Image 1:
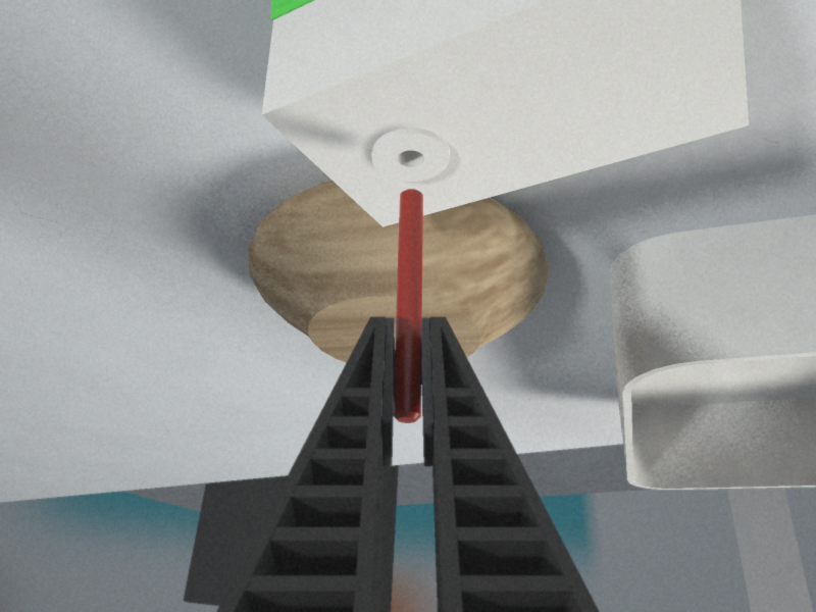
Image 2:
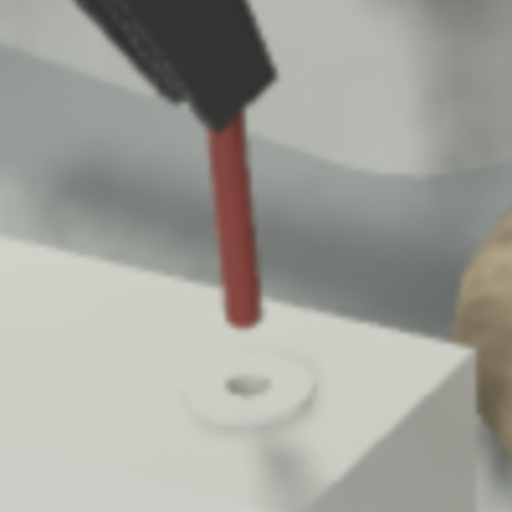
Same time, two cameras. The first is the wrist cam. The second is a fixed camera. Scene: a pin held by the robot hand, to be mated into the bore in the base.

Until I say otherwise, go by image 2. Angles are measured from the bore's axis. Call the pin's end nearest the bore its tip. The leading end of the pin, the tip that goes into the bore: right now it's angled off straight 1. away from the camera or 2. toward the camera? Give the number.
1
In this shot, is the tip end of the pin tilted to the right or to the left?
It's tilted to the right.
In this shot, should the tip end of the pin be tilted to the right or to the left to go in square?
It should be tilted to the left.
